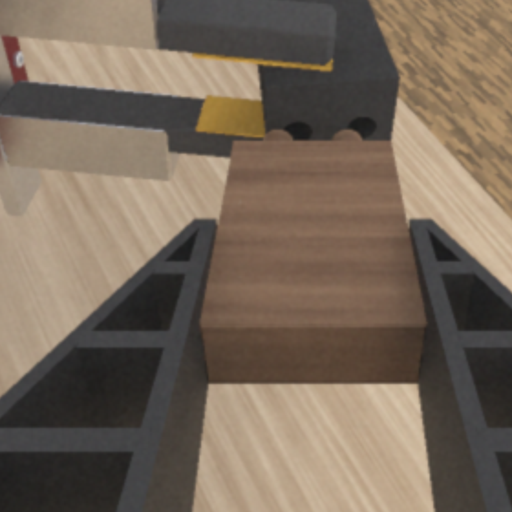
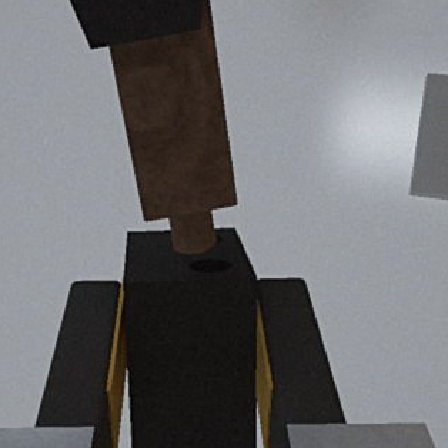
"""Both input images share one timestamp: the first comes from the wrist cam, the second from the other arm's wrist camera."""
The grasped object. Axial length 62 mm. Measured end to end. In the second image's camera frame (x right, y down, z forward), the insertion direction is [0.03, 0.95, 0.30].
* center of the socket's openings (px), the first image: (329, 130)
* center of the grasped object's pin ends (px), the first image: (312, 140)
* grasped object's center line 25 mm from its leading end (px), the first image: (312, 207)
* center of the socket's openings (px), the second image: (207, 251)
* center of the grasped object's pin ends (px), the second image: (191, 227)
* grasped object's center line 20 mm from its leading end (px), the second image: (174, 126)
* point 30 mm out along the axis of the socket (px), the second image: (204, 100)
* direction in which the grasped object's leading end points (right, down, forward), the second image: [0.16, 0.89, 0.43]
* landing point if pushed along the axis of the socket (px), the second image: (192, 260)
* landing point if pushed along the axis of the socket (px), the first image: (308, 123)
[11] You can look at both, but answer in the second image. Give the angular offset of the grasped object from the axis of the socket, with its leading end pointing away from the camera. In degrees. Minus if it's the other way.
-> 9
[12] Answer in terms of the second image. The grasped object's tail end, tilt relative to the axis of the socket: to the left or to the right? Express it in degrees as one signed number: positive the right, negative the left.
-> -8
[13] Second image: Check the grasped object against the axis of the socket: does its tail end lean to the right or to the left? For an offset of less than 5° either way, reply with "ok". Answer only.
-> left
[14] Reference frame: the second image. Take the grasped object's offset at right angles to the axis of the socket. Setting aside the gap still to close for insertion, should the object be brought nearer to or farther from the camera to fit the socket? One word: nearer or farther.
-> farther
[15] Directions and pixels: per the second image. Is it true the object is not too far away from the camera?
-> Yes
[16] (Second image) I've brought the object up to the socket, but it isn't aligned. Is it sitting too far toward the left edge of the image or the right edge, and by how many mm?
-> The left edge, 3.0 mm
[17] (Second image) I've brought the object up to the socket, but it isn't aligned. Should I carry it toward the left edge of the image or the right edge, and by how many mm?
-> The right edge, 3.0 mm
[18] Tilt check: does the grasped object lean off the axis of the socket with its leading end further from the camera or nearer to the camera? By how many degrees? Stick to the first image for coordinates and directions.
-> 9° further
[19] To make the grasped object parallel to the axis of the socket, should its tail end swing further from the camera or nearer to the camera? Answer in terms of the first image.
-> further
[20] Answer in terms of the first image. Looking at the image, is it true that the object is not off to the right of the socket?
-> Yes
